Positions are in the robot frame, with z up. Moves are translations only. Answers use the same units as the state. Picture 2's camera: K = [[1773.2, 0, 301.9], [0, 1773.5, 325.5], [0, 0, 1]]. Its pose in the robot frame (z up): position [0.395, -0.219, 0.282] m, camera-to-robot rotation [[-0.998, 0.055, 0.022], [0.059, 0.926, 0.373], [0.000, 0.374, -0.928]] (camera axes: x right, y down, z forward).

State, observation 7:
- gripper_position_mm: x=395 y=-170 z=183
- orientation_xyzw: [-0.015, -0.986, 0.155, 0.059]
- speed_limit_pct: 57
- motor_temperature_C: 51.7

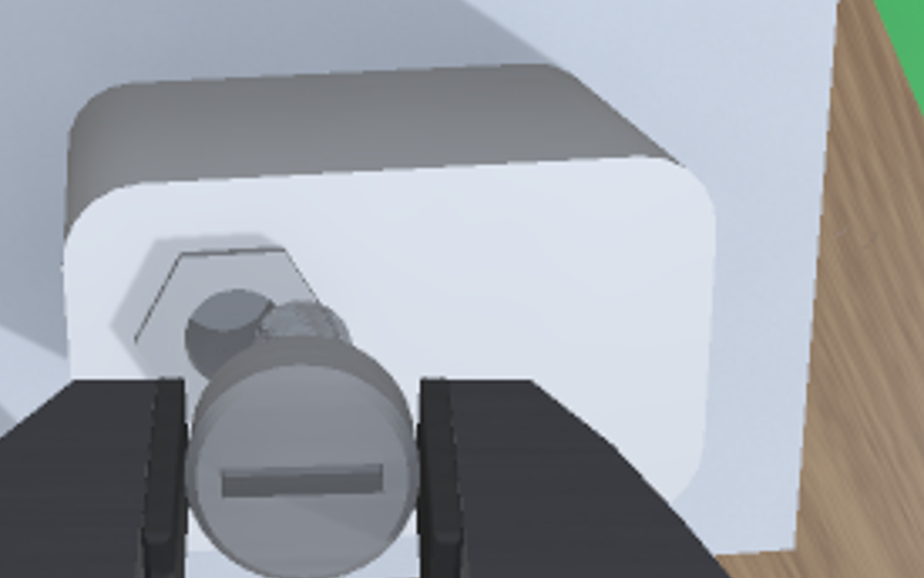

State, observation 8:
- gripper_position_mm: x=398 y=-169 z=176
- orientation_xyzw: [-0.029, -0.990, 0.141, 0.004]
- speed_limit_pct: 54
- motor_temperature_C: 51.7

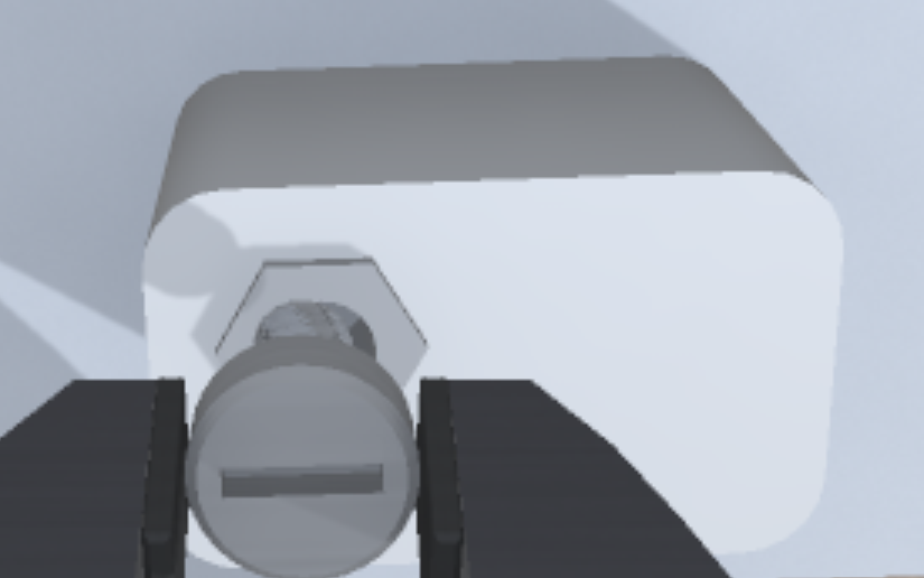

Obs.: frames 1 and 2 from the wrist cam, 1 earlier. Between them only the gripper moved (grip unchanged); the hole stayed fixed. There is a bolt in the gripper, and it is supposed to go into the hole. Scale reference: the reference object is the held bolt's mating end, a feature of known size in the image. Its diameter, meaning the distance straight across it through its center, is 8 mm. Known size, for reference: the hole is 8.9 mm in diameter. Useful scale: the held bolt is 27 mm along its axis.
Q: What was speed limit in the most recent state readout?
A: 54%
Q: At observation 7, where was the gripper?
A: x=395 y=-170 z=183
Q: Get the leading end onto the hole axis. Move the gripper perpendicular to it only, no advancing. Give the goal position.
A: x=397 y=-167 z=176
